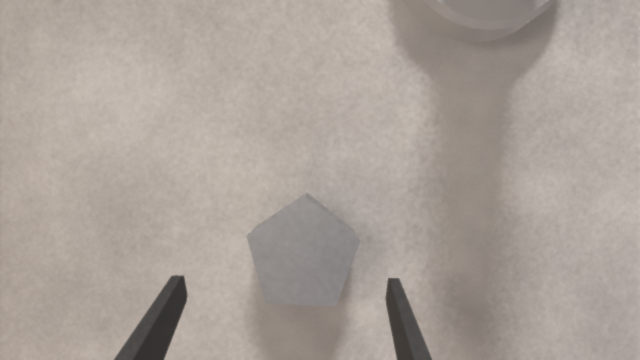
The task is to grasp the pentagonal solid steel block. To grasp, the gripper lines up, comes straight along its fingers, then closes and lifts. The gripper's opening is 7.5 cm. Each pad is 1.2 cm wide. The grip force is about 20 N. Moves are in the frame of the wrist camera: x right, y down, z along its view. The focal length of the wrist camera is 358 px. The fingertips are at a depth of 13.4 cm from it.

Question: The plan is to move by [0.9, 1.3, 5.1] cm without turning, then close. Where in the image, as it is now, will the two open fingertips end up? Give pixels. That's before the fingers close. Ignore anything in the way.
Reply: [240, 281] and [385, 283]

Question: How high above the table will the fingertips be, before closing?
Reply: 0.8 cm

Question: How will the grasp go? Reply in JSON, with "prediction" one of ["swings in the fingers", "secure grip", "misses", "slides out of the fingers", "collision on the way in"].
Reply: {"prediction": "secure grip"}

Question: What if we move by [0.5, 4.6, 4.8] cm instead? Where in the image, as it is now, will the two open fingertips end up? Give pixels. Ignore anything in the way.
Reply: [230, 347] and [378, 349]

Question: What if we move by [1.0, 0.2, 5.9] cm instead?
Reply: [244, 257] and [384, 259]

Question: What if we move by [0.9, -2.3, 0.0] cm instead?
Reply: [208, 224] and [409, 227]

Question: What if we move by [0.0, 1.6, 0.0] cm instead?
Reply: [185, 327] and [386, 330]

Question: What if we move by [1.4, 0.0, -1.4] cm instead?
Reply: [211, 298] and [436, 300]

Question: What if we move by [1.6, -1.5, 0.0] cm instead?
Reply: [229, 244] and [430, 247]
